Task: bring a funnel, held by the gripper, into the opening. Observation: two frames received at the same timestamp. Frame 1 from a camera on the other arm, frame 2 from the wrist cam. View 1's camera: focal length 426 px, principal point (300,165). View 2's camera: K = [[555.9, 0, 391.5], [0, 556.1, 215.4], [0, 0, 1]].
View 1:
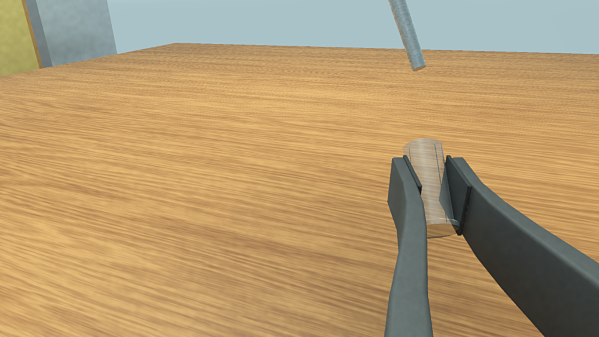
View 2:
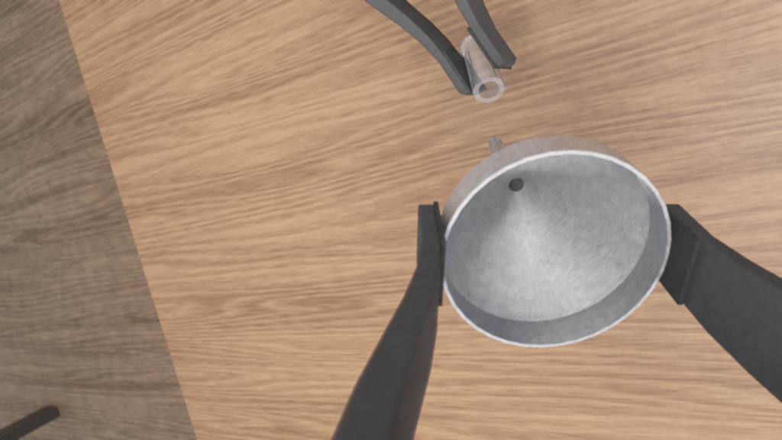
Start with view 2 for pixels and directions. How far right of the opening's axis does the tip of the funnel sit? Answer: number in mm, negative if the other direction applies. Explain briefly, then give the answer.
Tip at (494,142), opening at (489,90)
Gap along the axis ≈ 30.8 mm
Pushed straight in, it lands at (480,90)
Its miss has a component of 8.1 px left
Scale that way ≈ 2.52 px/mm
Offset = 8.1 / 2.52 = 3.2 mm
So: -3.2
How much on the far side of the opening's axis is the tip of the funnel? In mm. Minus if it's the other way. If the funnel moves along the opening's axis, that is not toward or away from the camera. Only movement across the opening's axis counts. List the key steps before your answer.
View 2: tip at (494,142), opening at (489,90)
View 1: tip at (419,68), opening at (422,147)
Let g be the gap along the axis, d the offset away from view 2's camera, and s the offset to the right in view 2
s ≈ -3.2 mm
In view 2 it looks 19.1 mm out along the axis: 0.65 g + 0.76 d + 0.01 s = 19.1
In view 1 it looks 28.6 mm out along the axis: 0.9 g - 0.43 d - 0.09 s = 28.6
Solving: g = 30.9 mm, d = -1.2 mm
So: -1.2
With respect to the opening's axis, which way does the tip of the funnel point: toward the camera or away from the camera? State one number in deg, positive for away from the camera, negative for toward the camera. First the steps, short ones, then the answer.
If it were straight, the funnel would be seen about 46° from end-on
It's seen about 23° from end-on
Its tail end leans 46 - 23 = 23° toward the camera, so its tip points away from the camera
So: 23
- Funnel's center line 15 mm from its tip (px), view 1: (406,30)
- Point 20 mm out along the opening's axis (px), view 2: (498,123)
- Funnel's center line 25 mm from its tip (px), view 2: (508,168)
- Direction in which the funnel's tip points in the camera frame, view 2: [-0.01, -0.46, 0.89]
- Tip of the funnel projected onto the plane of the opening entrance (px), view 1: (430,143)
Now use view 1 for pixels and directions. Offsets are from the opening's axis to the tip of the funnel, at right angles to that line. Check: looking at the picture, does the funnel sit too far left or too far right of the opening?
Too far right
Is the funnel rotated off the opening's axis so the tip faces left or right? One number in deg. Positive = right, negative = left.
9
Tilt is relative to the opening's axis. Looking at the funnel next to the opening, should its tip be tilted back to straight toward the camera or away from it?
Its tip should be tilted back toward the camera.
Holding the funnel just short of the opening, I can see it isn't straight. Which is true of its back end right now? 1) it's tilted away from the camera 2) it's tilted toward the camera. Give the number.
2
